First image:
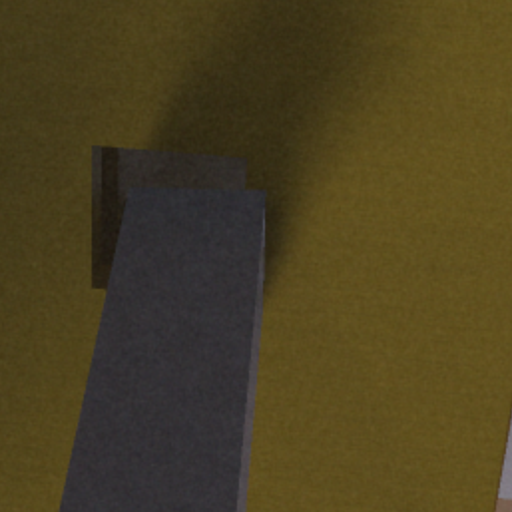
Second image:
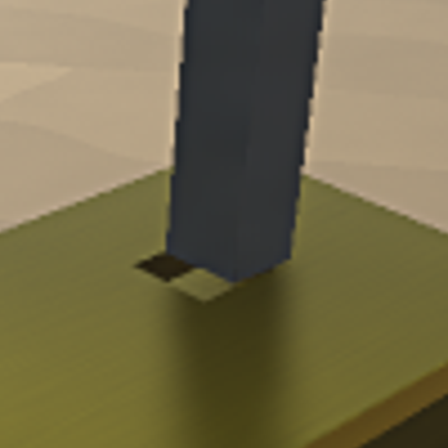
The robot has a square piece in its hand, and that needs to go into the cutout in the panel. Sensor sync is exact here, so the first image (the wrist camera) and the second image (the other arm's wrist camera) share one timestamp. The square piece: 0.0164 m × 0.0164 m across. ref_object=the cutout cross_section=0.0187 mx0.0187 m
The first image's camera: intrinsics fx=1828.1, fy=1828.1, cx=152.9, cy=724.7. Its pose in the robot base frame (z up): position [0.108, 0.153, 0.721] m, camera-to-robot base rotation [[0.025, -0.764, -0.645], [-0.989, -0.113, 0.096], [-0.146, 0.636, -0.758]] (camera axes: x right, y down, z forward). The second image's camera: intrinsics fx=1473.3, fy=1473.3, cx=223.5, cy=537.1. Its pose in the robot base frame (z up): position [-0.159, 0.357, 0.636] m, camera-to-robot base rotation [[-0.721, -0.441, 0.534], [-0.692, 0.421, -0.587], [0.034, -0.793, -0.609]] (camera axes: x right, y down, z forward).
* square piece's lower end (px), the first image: (197, 251)
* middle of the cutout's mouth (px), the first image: (166, 225)
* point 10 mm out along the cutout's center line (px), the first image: (155, 261)
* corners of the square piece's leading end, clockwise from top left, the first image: (129, 187), (266, 190), (262, 313), (132, 309)
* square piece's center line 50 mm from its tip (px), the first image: (163, 481)
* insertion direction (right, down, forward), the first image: [0.15, -0.64, 0.76]
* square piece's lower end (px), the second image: (228, 255)
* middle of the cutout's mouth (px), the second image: (203, 266)
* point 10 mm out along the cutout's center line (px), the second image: (204, 216)
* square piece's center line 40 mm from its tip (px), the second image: (251, 37)
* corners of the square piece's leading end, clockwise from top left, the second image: (165, 251), (224, 228), (290, 259), (232, 284)
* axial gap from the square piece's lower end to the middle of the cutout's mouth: 2 mm
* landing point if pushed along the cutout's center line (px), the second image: (227, 264)
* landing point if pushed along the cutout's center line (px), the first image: (199, 245)

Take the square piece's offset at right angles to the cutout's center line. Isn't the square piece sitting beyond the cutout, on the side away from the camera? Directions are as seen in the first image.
Yes

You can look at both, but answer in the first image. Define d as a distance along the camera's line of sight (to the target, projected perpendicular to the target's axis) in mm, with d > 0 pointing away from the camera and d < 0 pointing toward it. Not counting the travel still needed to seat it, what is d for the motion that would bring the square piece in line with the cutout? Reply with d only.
-1

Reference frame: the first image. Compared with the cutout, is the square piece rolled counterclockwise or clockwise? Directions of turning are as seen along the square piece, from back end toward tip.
counterclockwise

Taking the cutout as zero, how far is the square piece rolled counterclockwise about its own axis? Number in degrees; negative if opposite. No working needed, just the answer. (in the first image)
+2

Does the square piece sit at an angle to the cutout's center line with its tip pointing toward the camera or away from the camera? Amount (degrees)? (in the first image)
toward, 1°

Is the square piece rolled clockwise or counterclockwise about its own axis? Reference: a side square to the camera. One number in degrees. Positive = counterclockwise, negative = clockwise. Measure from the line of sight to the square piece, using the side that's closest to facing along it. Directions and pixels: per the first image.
+8

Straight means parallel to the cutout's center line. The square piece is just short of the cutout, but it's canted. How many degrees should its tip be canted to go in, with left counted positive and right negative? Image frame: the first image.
-4°

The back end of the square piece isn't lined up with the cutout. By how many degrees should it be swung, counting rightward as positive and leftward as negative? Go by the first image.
-4°

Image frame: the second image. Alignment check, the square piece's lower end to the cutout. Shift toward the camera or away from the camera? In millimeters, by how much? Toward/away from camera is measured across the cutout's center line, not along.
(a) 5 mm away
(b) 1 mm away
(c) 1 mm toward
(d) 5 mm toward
c

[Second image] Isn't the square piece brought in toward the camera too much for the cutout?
No
